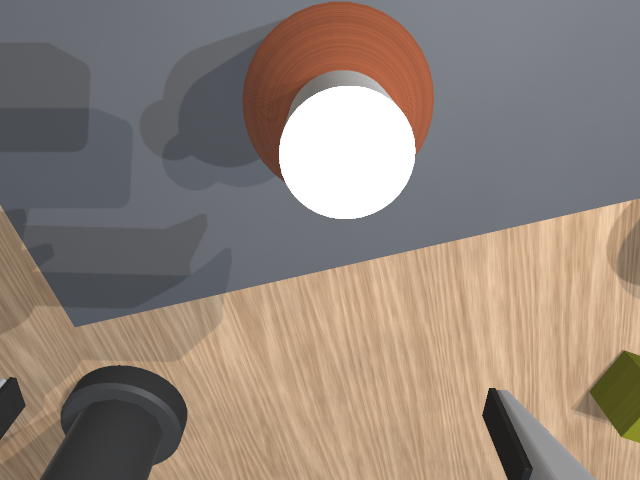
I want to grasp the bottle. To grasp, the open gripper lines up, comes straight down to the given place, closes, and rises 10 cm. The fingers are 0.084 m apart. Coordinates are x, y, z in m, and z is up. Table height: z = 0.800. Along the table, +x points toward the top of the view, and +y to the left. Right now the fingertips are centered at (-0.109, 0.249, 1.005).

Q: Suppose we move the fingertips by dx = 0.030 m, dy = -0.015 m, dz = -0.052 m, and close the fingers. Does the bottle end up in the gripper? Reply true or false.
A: true
